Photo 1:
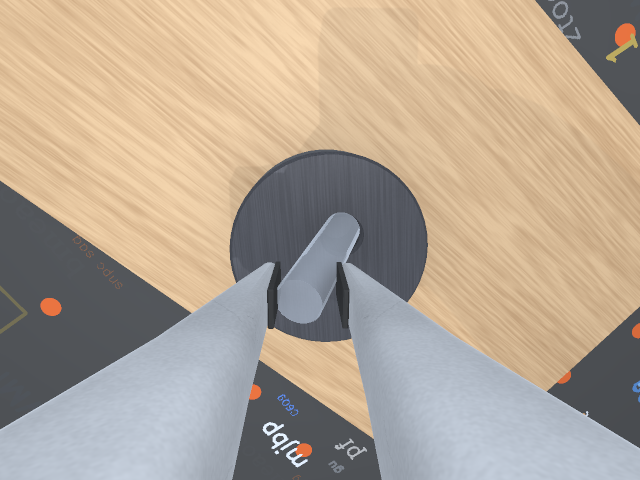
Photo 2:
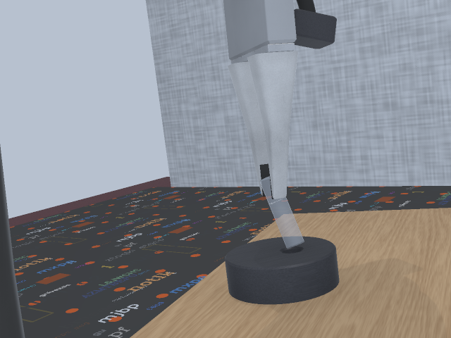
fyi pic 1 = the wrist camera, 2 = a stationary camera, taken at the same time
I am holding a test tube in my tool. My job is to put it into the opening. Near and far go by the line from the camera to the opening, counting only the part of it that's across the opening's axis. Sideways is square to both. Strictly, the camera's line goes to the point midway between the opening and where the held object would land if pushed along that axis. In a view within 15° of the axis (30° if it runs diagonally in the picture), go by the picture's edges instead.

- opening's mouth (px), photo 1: (341, 235)
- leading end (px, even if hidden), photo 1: (342, 228)
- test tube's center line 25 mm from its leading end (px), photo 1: (329, 250)
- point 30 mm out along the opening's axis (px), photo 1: (351, 254)
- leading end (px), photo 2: (295, 245)
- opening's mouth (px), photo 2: (291, 249)
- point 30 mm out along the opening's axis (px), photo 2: (287, 216)
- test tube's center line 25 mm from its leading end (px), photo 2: (284, 218)
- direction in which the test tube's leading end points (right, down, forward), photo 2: [0.37, 0.92, -0.16]
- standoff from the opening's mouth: 2.9 mm
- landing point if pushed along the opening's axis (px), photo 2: (296, 248)
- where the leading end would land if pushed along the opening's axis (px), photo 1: (342, 226)
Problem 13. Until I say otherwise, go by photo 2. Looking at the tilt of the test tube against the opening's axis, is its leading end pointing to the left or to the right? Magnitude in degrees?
16° right
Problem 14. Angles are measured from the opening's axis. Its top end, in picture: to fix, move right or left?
right
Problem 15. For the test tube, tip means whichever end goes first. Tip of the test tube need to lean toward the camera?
No
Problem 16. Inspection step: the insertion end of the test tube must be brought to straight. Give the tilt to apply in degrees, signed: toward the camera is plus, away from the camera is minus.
-15°
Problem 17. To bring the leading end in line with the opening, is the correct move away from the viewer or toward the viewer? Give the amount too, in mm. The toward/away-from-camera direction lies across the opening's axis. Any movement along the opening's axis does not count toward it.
1.7 mm toward
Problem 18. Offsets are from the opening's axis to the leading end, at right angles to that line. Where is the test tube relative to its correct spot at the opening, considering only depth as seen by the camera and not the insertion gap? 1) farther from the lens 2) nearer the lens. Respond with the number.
1
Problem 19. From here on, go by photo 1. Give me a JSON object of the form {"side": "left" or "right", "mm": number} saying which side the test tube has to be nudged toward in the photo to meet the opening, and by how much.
{"side": "left", "mm": 2.0}
